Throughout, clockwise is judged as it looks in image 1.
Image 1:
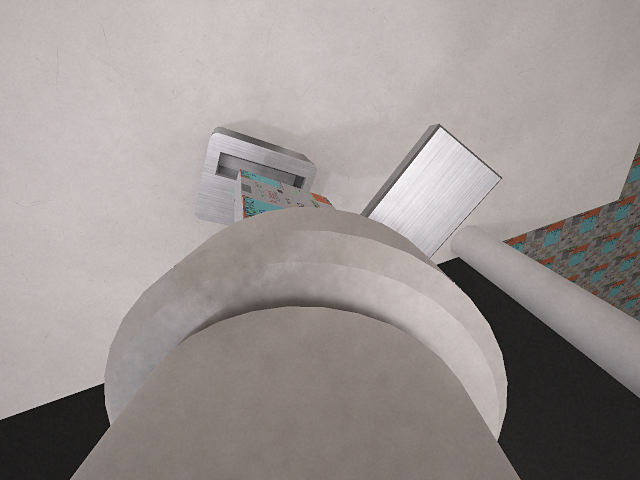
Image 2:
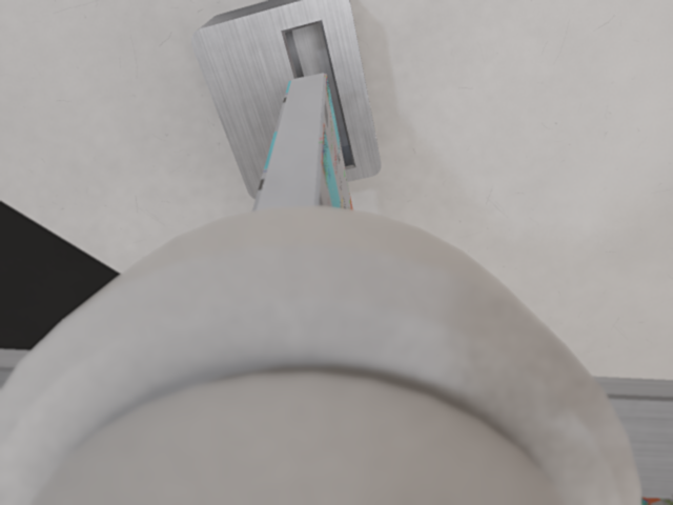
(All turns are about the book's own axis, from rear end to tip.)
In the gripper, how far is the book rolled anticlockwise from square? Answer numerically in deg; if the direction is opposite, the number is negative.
14
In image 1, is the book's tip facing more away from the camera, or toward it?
away
